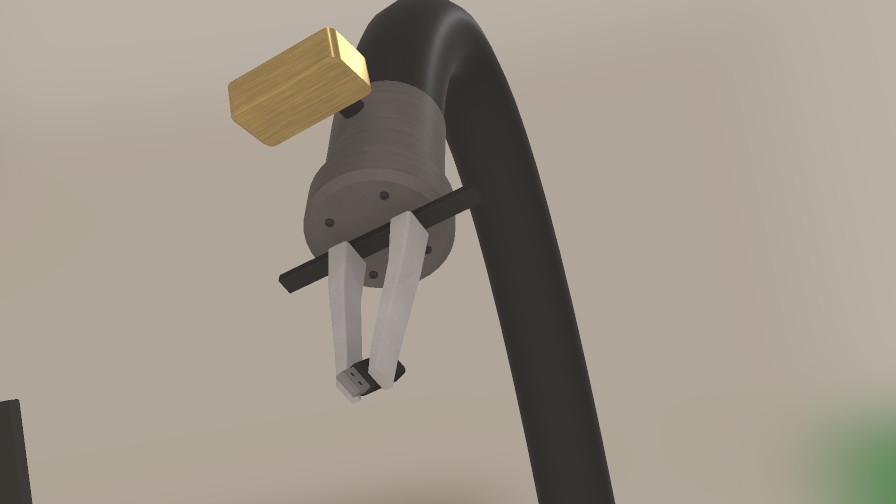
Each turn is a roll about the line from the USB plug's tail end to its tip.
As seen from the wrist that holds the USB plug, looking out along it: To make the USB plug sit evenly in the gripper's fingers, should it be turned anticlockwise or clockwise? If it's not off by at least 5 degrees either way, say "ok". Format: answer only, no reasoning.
Anticlockwise
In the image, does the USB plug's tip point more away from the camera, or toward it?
Toward
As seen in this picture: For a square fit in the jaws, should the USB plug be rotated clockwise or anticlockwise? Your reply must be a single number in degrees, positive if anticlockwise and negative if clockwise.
-21
